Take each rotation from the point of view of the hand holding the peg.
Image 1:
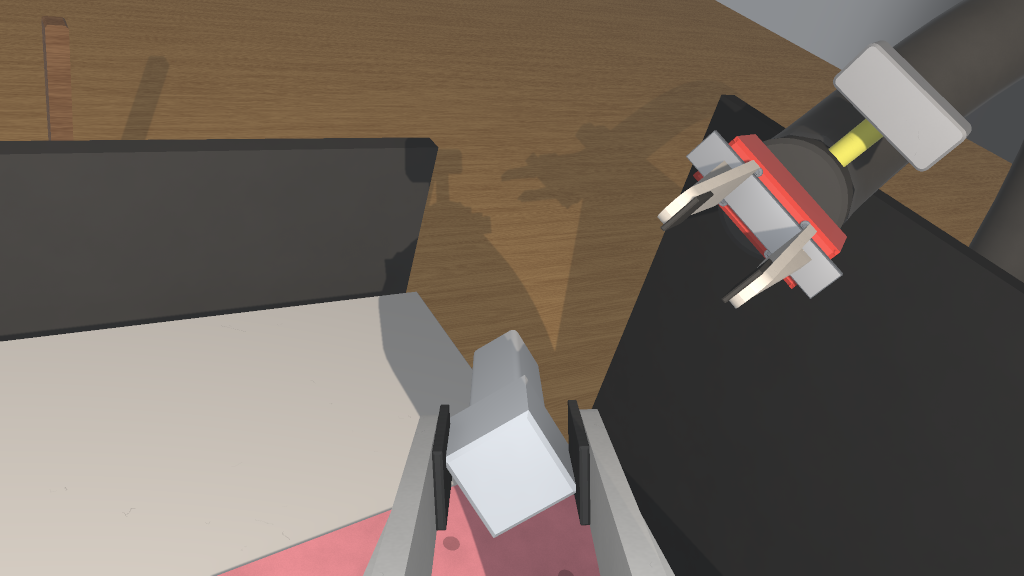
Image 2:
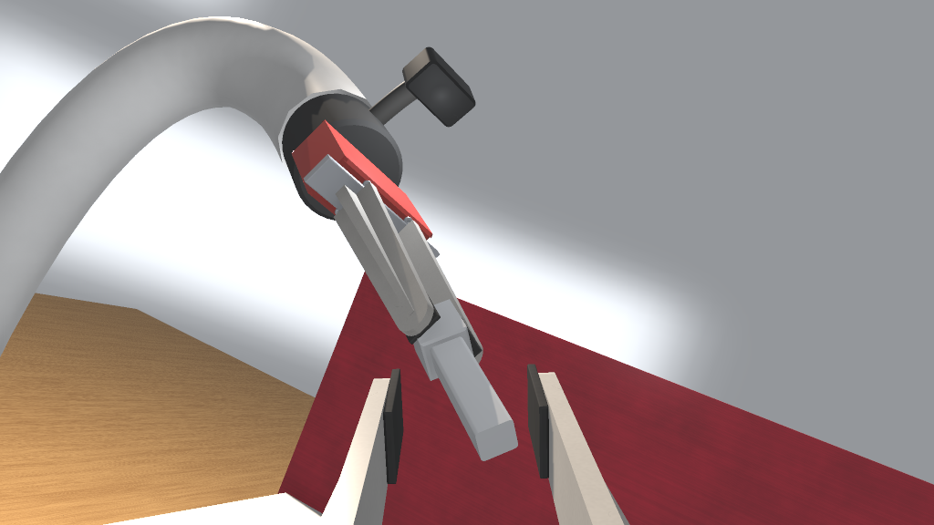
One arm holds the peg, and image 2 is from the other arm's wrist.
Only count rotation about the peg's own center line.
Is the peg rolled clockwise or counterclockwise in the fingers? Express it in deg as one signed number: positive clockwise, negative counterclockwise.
-29.1
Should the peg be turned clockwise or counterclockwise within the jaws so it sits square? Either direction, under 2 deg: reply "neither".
clockwise
